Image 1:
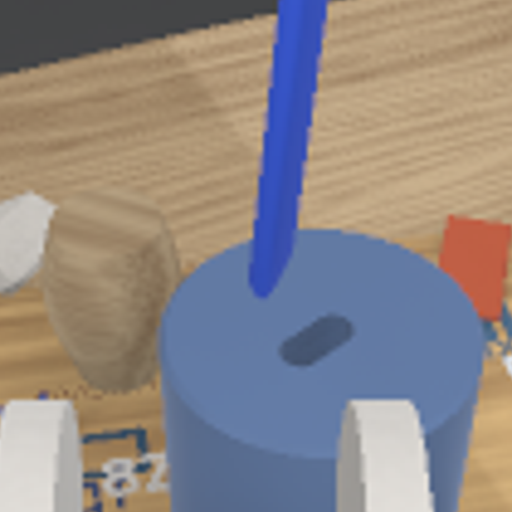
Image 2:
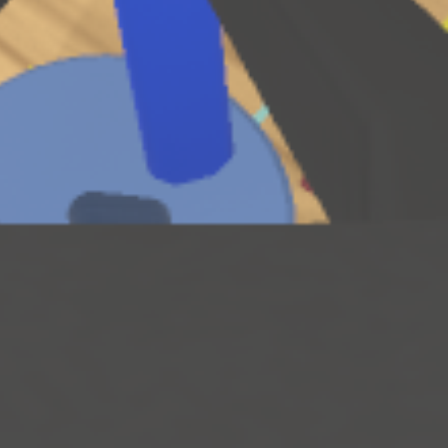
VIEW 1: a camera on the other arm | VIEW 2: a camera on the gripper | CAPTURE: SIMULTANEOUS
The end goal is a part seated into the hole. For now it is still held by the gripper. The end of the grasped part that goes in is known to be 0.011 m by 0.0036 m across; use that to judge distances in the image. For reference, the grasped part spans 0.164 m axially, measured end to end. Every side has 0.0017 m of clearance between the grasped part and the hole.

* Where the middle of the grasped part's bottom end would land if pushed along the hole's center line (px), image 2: [202, 223]
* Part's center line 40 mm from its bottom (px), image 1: [296, 61]
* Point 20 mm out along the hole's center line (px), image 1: [321, 245]
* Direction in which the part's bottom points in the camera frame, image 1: [-0.06, 0.70, 0.71]
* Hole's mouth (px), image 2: [119, 217]
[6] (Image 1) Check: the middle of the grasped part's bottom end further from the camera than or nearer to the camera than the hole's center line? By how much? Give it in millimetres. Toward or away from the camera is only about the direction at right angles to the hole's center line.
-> Nearer, 8.5 mm
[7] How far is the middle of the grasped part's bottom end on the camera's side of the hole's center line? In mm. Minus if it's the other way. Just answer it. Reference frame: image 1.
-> 8.5
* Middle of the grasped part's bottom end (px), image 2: [193, 173]
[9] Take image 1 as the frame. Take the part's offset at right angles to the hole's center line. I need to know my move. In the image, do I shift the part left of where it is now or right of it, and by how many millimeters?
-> Right of it, 7.7 mm
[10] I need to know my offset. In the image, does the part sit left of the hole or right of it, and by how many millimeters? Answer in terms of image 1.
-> Left of it, 7.7 mm
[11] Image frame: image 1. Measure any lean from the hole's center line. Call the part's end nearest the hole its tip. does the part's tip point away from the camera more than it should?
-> yes
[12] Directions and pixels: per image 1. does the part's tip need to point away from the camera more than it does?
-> no
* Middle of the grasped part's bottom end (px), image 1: [268, 284]
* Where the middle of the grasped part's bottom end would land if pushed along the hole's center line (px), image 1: [267, 376]
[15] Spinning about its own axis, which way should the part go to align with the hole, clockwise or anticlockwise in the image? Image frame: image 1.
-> It should go clockwise.
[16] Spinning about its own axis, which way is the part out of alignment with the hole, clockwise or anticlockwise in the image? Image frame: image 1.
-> It's out anticlockwise.
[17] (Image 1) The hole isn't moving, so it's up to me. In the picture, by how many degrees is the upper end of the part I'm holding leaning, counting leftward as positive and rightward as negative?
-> -5.0°
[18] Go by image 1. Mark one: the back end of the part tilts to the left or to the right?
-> right
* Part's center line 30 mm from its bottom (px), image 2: [174, 50]
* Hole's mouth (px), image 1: [317, 340]
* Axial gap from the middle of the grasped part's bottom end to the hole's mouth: 19.4 mm
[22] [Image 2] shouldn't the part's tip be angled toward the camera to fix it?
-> no
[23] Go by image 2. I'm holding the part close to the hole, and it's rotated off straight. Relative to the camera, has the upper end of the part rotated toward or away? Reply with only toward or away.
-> away
